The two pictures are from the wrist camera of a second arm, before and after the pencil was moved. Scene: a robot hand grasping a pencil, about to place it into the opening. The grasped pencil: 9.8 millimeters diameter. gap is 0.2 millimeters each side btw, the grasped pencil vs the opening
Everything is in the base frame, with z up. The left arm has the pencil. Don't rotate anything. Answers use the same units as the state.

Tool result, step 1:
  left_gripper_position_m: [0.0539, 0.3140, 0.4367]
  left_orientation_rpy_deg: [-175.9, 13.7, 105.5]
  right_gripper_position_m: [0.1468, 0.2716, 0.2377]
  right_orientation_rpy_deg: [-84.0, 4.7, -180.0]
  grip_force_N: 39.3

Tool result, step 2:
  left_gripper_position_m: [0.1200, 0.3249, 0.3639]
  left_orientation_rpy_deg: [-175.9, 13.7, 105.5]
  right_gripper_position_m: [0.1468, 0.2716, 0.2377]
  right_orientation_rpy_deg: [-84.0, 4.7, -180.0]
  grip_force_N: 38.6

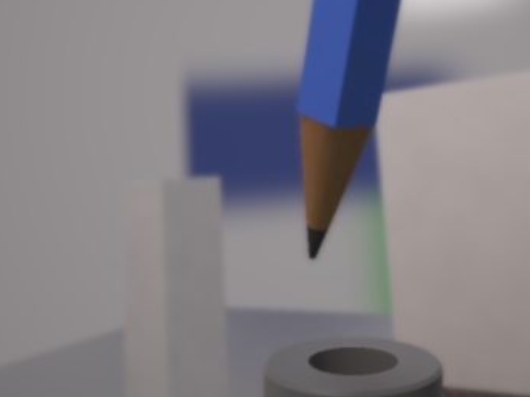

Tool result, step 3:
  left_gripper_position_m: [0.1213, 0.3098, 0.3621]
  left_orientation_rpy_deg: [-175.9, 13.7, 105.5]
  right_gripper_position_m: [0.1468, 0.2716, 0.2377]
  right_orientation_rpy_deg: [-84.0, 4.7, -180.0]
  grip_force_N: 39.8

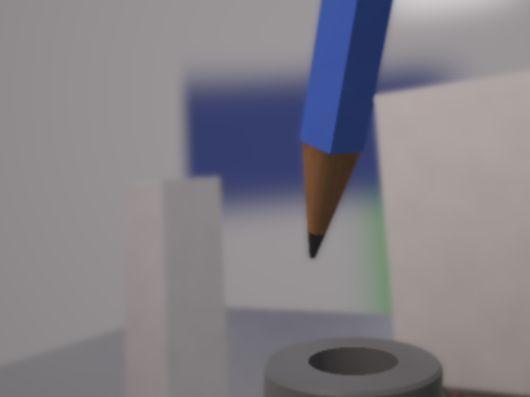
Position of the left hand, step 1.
[0.0539, 0.3140, 0.4367]
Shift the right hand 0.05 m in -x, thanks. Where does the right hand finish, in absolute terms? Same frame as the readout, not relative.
[0.0968, 0.2716, 0.2377]
